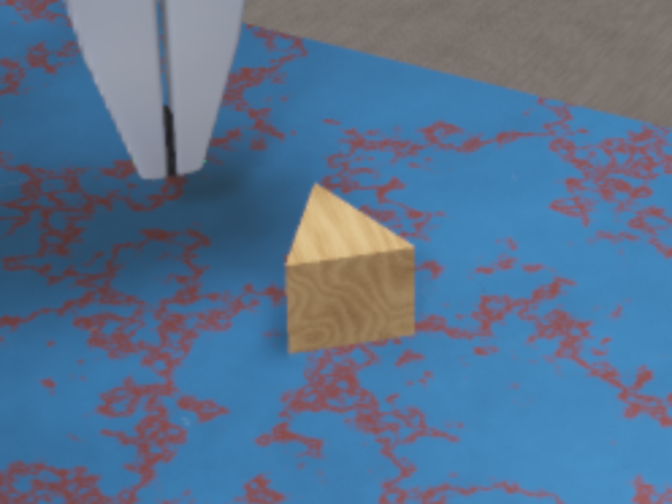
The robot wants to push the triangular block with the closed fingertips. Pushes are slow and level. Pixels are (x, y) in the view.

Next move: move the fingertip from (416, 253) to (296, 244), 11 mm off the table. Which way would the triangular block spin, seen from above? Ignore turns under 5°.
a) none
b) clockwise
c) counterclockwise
c
